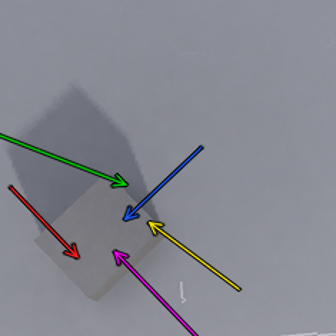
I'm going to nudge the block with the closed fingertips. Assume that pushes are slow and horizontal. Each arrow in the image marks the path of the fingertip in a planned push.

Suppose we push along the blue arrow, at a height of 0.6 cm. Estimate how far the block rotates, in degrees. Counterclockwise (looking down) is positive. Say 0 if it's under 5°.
0
